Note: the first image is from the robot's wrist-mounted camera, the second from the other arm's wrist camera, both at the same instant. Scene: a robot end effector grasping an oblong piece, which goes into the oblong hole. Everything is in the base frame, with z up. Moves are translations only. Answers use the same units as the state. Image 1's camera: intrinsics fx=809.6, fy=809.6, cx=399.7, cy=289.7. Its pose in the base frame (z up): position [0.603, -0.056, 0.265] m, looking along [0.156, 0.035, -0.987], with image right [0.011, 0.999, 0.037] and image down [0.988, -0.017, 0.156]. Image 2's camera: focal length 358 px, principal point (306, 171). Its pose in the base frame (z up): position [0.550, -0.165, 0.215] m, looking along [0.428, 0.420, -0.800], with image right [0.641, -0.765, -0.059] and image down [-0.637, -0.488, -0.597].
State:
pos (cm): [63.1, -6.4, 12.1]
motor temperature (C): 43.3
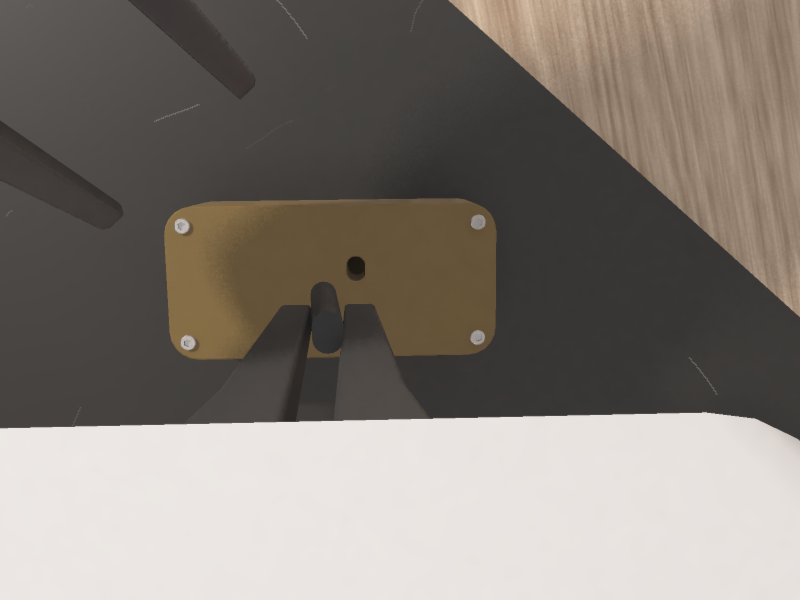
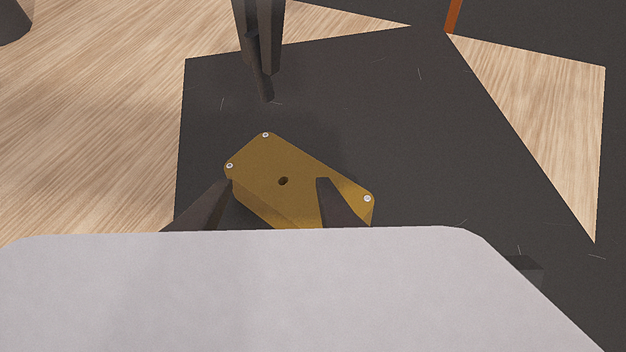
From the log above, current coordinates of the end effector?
[63.1, -6.4, 12.1]
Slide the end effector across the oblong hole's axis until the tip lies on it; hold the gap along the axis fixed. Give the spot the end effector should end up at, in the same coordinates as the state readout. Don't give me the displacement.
[63.5, -5.9, 12.1]
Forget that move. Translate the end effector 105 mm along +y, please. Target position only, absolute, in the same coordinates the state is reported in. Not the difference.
[63.1, 4.1, 12.1]
